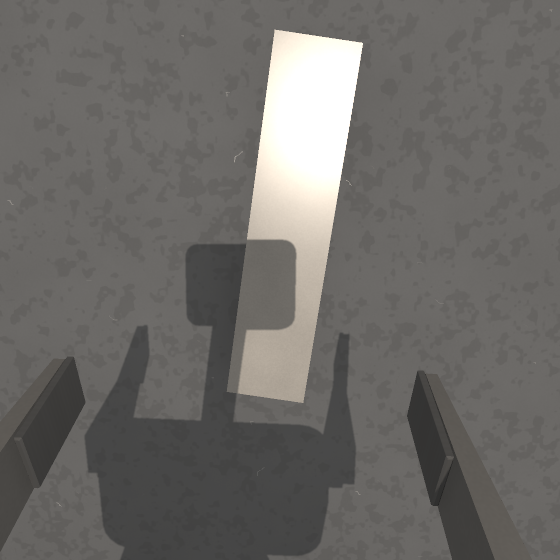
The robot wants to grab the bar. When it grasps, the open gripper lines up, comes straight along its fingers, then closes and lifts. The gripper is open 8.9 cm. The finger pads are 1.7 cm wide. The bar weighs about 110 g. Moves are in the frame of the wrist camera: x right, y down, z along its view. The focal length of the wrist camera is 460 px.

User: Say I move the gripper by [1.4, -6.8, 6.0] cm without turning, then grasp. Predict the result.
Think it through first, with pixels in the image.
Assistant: Open fingertips: [181, 177] and [405, 185]
Their height above the table: 3.1 cm
Way in: clear.
Between the pads: nothing. They close 0.6 cm short of it.
Answer: The fingers miss it, and close on air.
